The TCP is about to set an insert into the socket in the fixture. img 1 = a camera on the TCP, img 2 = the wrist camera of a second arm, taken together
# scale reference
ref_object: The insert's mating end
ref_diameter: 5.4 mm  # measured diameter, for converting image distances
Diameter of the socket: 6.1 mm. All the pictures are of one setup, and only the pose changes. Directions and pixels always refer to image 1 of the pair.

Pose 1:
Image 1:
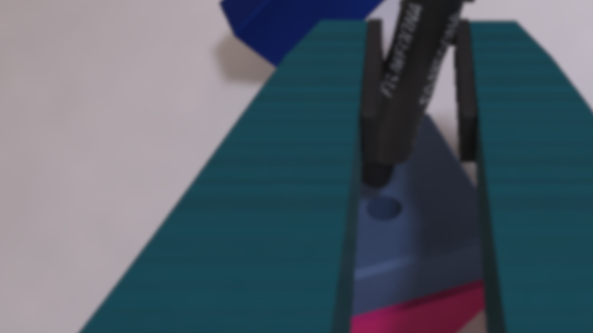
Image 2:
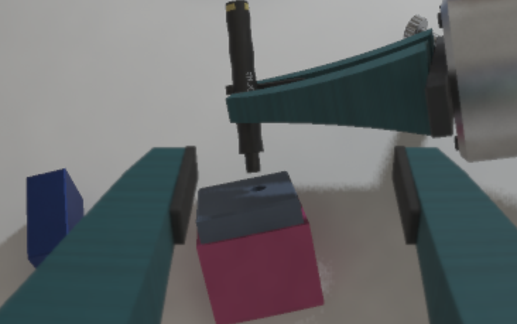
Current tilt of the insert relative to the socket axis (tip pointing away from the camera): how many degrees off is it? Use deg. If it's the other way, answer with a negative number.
1.0

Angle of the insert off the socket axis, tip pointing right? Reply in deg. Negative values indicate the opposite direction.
-16.0
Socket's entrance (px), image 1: [384, 208]
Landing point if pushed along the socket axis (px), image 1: [374, 208]

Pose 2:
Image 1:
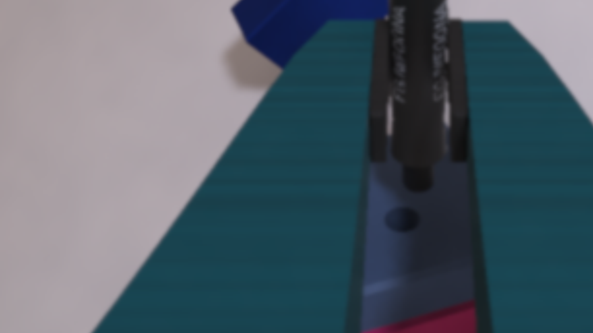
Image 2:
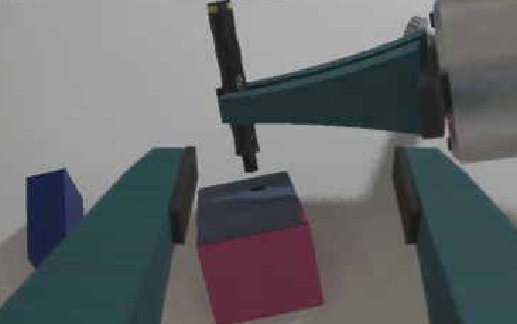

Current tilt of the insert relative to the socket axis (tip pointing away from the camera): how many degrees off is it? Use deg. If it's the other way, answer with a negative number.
0.0

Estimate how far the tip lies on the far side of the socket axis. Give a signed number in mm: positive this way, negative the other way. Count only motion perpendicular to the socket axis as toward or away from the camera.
2.1

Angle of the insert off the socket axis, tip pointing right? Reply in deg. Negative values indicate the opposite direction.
0.0
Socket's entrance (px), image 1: [402, 219]
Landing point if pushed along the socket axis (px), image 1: [418, 210]

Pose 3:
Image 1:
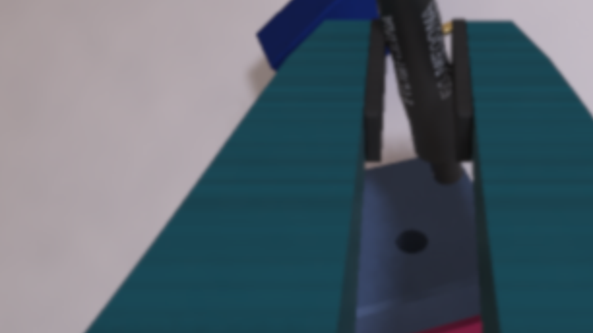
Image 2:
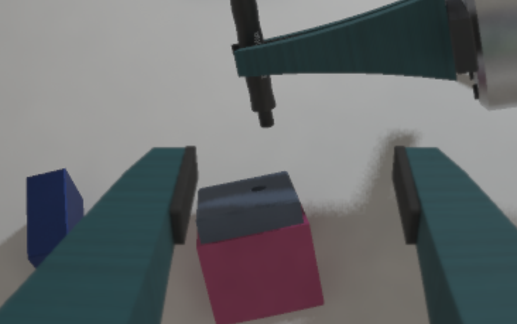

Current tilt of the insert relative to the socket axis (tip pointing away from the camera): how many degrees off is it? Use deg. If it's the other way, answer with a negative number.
3.4

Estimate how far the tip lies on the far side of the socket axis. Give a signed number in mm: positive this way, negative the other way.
-6.1

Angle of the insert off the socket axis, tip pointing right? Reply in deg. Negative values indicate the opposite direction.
11.1
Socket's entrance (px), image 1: [411, 241]
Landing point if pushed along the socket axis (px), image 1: [446, 266]

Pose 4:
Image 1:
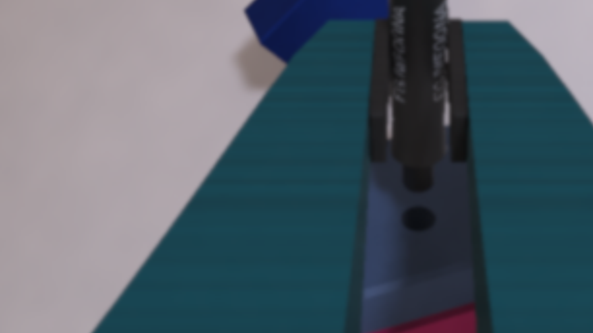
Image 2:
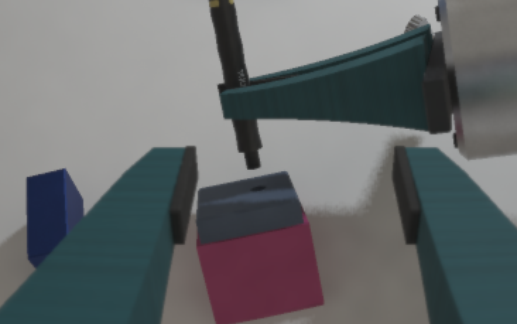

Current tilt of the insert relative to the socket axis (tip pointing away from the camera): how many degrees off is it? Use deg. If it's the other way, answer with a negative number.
0.0

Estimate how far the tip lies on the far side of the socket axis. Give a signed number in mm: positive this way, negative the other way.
0.0

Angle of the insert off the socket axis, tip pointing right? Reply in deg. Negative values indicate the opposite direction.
0.0
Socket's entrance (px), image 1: [418, 218]
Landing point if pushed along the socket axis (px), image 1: [418, 218]
